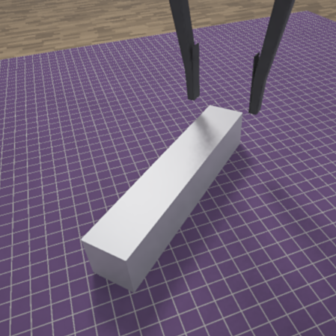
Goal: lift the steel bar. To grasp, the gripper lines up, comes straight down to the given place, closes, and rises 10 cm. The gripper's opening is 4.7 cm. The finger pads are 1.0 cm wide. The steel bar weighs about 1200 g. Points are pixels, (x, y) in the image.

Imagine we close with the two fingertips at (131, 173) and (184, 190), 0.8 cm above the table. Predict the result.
A finger hits the steel bar on the way in.
